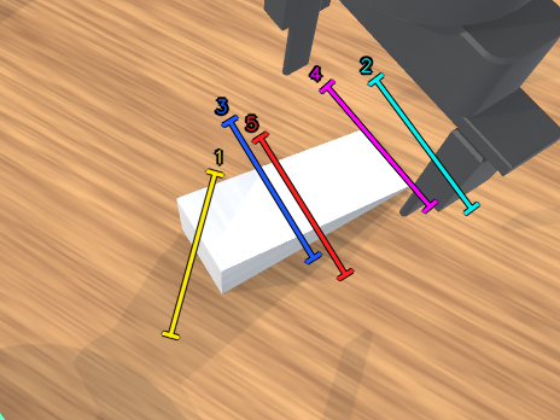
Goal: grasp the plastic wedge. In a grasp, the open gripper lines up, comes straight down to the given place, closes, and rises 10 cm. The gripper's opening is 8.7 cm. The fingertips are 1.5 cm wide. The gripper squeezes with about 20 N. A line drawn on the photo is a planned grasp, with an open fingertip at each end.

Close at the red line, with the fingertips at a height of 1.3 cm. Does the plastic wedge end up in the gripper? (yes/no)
yes
